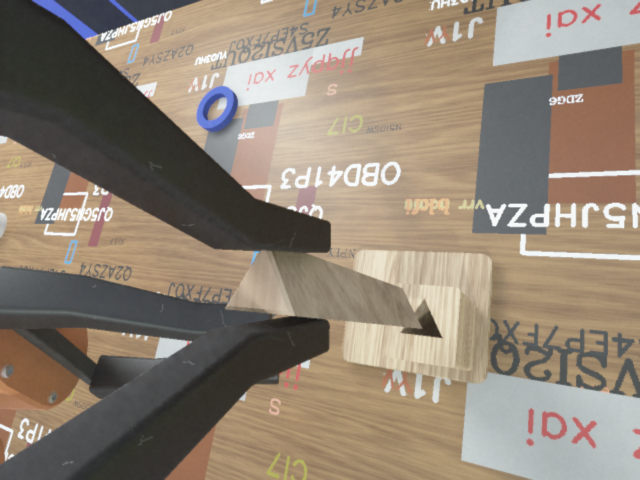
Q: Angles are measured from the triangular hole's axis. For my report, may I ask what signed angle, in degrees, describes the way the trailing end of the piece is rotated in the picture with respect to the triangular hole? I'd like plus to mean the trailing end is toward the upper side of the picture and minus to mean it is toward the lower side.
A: -4°
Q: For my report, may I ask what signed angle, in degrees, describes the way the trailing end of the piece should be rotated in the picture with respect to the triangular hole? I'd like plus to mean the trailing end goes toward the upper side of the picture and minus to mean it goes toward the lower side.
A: +4°
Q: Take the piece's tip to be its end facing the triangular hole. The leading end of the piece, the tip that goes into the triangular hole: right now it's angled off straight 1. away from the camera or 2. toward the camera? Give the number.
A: 1
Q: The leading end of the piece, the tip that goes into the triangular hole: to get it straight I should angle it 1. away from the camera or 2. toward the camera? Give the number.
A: 2
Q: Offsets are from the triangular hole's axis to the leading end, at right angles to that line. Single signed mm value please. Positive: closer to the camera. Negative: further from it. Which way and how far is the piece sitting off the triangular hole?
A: -4.3
